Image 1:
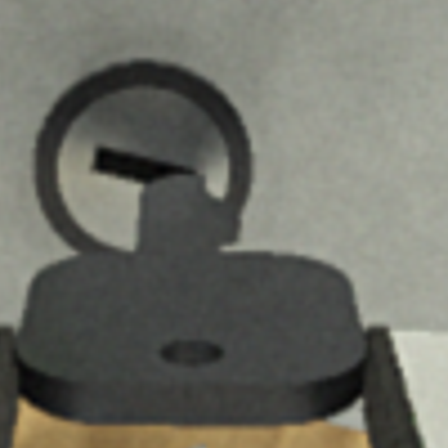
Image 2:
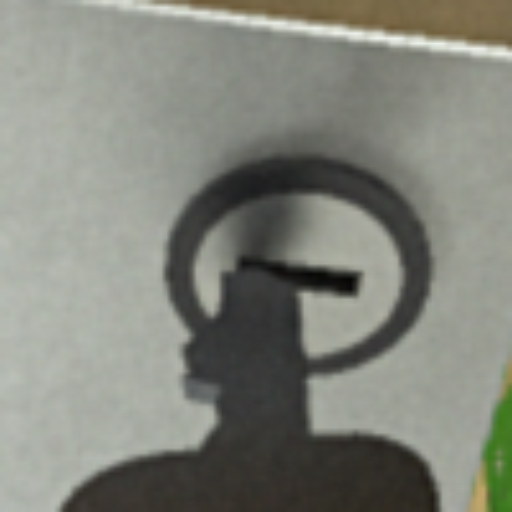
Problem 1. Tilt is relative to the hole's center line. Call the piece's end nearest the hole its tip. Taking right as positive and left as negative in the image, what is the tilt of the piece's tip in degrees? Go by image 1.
4°

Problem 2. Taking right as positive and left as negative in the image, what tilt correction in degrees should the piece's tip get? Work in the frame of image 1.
-4°

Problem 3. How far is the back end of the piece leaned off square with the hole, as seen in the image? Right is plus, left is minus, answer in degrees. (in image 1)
-4°

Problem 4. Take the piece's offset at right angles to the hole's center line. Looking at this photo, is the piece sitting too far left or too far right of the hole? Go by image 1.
It's sitting too far right.

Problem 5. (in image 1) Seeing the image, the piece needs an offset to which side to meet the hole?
The left

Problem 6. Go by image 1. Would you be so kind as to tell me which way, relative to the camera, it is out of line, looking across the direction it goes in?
Away from the camera

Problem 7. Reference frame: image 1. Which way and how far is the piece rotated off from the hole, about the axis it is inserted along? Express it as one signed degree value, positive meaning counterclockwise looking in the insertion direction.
+16°

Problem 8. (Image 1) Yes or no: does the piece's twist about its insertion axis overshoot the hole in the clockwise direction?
No

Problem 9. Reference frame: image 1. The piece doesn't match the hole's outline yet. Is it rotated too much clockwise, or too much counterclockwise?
It's rotated too much counterclockwise.
